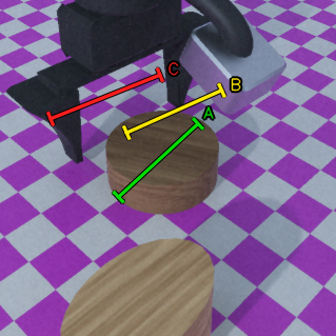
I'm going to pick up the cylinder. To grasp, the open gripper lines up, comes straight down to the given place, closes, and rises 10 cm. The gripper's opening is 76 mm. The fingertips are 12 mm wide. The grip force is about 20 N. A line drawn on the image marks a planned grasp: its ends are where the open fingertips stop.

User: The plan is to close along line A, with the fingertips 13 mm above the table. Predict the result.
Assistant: It's held firmly, and lifts cleanly.
